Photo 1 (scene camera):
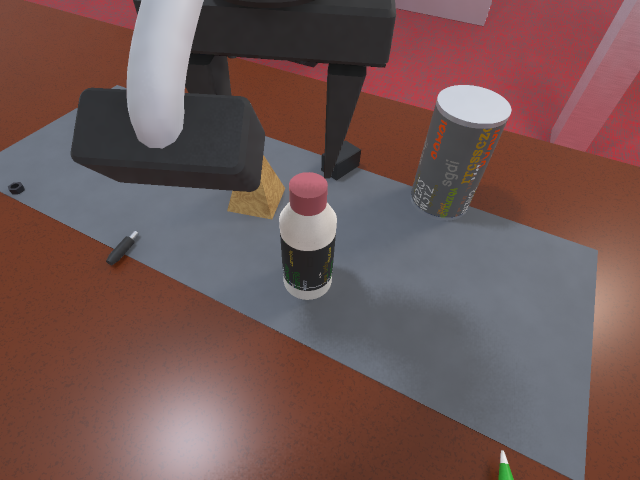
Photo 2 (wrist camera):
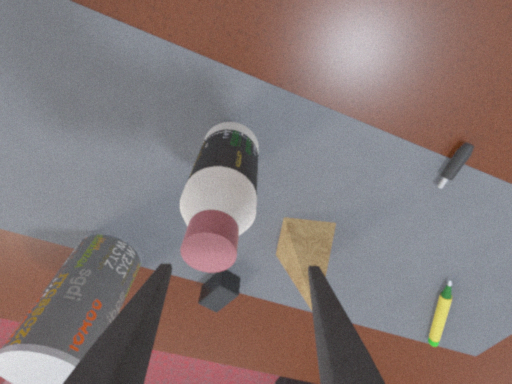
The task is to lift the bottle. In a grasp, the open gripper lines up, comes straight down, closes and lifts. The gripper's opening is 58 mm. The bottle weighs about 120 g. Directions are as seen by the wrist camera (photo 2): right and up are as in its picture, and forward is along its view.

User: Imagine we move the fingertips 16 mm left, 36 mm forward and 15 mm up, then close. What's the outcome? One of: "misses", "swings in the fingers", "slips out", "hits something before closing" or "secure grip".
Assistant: secure grip

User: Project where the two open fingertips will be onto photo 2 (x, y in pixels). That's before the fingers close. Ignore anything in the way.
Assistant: (161, 222) and (267, 223)

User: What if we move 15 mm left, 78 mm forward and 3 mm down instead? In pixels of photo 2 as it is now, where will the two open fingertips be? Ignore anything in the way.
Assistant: (181, 242) and (265, 243)

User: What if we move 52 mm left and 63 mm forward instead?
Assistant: (118, 241) and (209, 242)

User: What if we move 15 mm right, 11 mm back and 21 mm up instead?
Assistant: (202, 219) and (352, 220)

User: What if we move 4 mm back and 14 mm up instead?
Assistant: (168, 234) and (310, 236)

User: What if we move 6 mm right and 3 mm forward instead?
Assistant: (187, 264) and (321, 266)

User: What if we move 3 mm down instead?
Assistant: (171, 272) and (308, 274)

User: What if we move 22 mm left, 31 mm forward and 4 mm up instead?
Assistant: (146, 243) and (255, 244)
